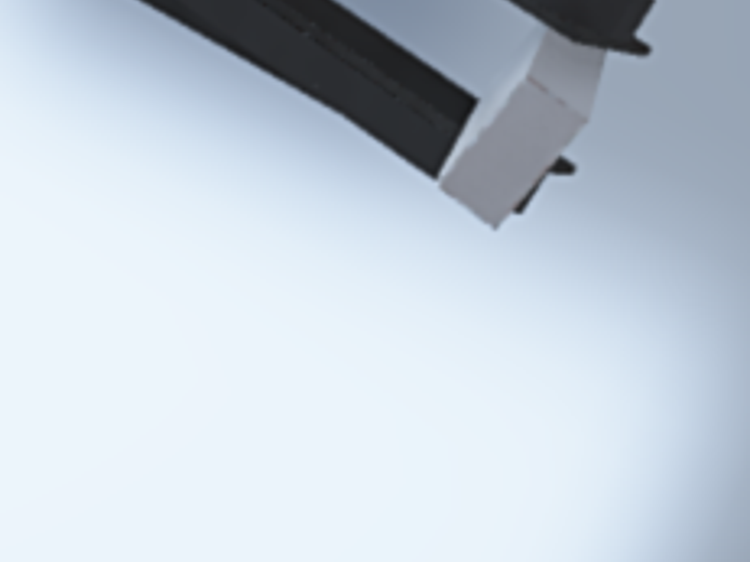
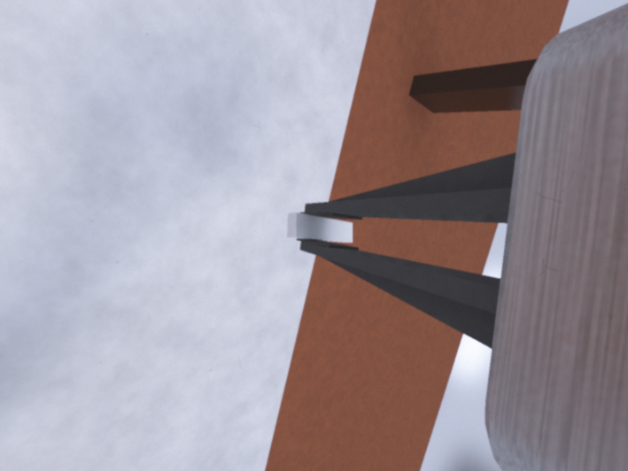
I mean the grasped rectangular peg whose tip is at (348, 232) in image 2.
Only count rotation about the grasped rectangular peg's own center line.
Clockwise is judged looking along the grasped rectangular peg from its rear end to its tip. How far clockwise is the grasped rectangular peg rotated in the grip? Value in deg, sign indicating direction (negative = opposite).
-7

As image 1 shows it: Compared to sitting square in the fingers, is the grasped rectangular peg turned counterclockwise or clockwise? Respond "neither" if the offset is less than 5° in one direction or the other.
Clockwise

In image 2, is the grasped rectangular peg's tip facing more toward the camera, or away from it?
Away
